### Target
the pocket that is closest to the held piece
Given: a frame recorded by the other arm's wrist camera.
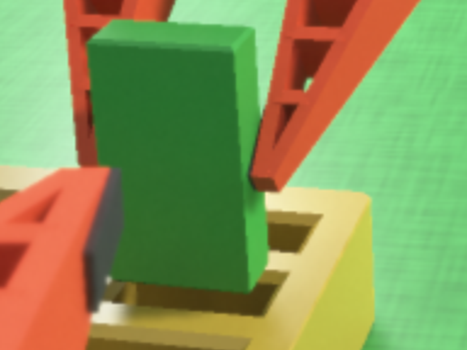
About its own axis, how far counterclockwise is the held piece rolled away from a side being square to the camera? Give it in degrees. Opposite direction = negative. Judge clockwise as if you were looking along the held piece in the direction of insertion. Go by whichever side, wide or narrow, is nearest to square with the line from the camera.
-22.1

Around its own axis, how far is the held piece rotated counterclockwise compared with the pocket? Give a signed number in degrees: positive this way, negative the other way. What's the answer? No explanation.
-0.6

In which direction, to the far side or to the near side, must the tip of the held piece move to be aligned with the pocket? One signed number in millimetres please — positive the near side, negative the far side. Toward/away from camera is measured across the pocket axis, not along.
-0.9

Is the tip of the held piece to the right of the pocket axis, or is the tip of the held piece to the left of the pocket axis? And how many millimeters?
Left, 0.4 mm
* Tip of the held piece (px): (190, 274)
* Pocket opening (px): (193, 286)
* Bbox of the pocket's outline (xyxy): [107, 262, 278, 311]
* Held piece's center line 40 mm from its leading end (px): (174, 82)
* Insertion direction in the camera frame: [0.03, 0.93, 0.37]
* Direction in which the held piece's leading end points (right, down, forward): [0.03, 0.93, 0.37]
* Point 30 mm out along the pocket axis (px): (182, 145)
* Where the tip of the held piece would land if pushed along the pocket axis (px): (191, 288)
